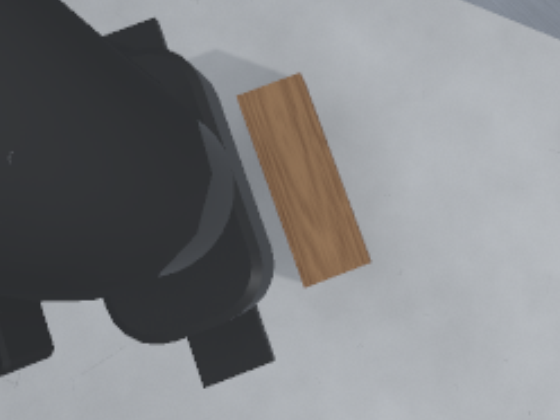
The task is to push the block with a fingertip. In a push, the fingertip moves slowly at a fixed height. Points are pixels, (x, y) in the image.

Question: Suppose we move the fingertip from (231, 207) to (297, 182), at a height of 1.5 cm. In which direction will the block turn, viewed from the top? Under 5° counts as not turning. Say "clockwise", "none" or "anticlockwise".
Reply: none
